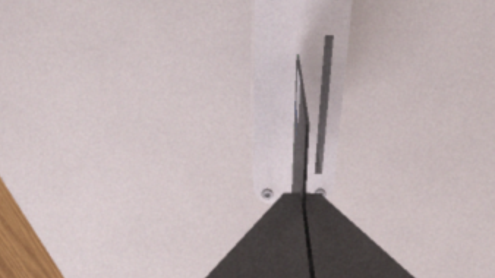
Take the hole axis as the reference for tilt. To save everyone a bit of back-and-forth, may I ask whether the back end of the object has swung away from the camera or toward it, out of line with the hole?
Toward
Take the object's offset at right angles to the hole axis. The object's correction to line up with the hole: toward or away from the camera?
Toward
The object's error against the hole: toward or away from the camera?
Away
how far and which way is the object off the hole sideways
11.5 mm left
